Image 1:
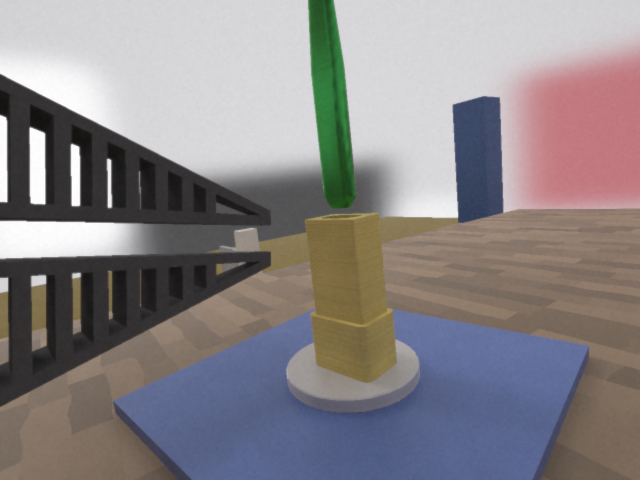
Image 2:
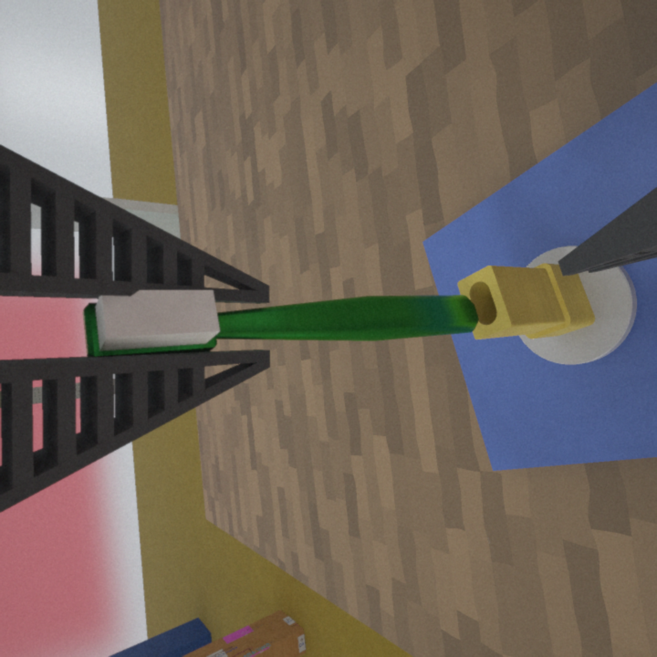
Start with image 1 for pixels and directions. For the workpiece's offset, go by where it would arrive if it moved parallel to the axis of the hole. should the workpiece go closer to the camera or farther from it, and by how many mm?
closer to the camera, 4.2 mm
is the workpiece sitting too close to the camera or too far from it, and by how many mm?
too far from the camera, 4.2 mm
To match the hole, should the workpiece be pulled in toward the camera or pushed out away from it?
Pulled in
